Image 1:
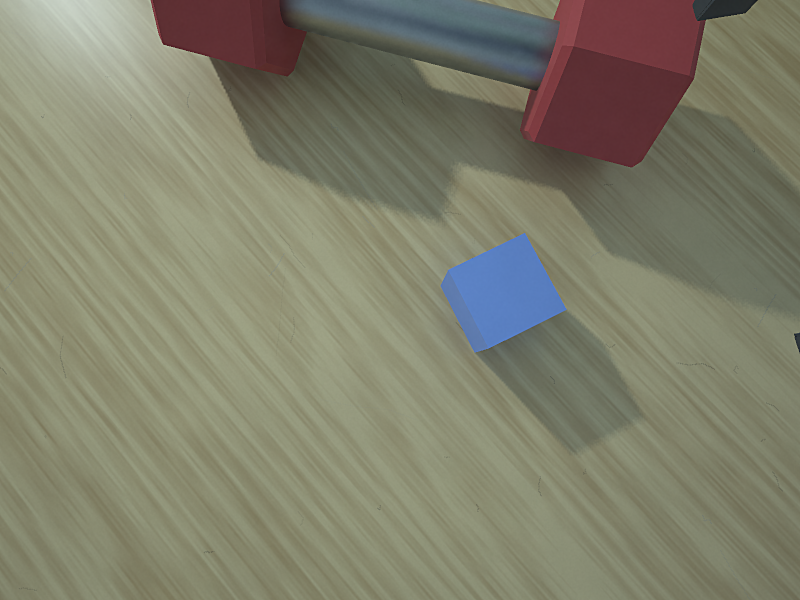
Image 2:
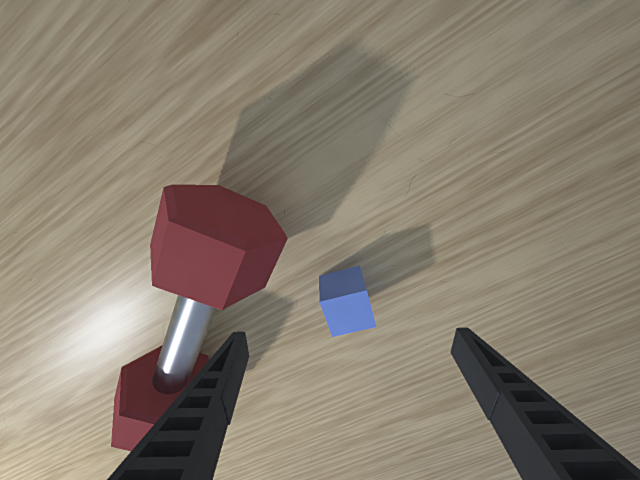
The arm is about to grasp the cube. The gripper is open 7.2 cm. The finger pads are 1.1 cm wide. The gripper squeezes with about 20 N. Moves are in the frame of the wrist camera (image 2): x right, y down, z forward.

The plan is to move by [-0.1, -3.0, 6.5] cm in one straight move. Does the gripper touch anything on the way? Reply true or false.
true

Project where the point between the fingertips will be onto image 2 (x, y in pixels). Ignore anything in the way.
[337, 249]

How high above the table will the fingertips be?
2.5 cm

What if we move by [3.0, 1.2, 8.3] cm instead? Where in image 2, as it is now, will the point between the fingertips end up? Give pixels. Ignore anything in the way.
[381, 313]

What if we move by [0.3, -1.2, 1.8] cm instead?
[353, 296]

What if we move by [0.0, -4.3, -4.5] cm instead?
[377, 198]

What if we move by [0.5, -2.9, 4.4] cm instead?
[349, 253]
